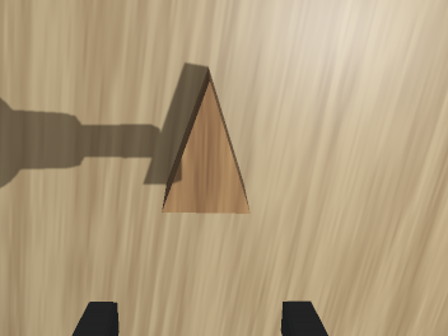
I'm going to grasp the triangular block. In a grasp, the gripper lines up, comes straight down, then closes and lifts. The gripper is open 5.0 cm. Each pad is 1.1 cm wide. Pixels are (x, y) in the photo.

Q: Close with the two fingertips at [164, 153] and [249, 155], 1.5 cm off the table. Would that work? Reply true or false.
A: true
